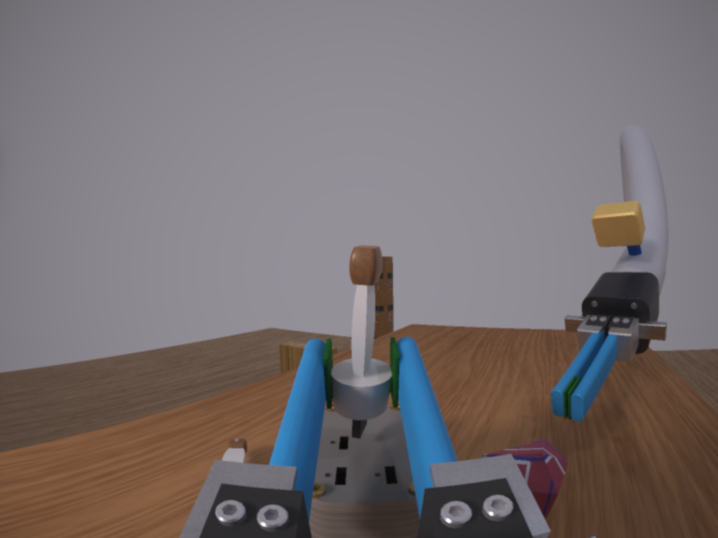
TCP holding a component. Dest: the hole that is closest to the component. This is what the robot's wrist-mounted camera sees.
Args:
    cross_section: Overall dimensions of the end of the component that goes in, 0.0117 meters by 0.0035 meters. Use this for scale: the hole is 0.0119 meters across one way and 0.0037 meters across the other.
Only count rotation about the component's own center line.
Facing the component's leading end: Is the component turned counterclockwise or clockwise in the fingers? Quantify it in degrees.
counterclockwise, 14°
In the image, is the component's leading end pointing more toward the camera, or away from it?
away
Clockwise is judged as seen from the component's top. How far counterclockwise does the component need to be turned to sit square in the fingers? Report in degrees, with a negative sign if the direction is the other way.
14
